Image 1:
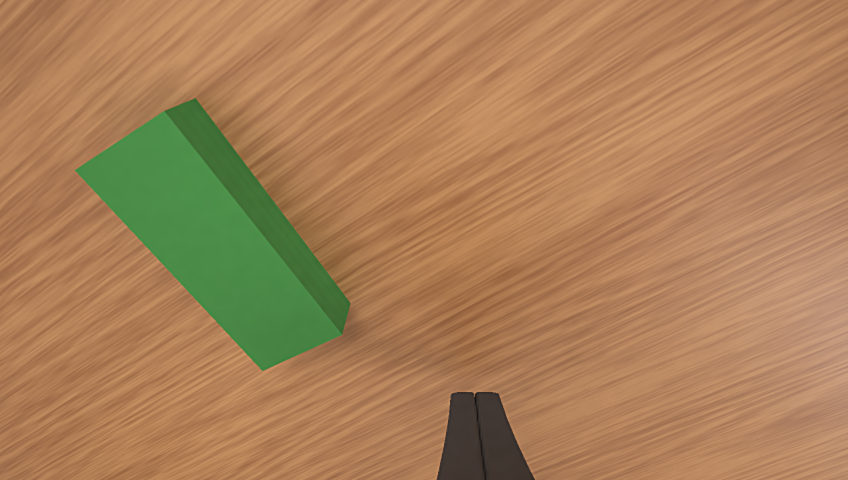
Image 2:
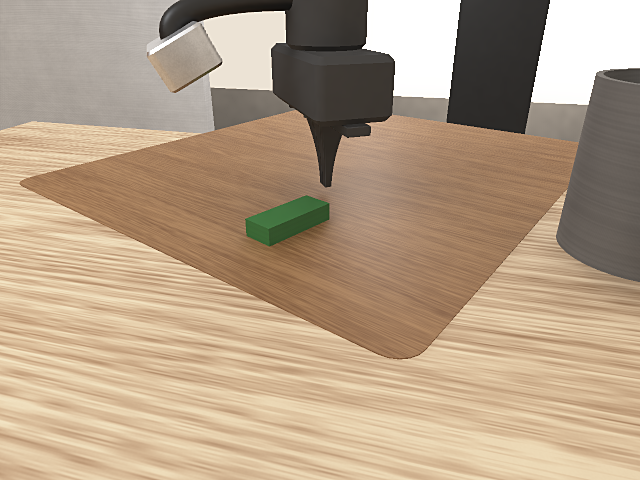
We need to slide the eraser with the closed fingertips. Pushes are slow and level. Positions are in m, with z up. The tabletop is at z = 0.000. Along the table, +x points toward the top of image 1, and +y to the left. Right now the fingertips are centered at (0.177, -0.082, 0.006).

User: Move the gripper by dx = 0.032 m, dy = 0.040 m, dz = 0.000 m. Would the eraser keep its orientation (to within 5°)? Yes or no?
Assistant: Yes

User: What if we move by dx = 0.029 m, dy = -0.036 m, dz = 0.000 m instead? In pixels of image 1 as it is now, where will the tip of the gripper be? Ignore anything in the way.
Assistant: (655, 299)
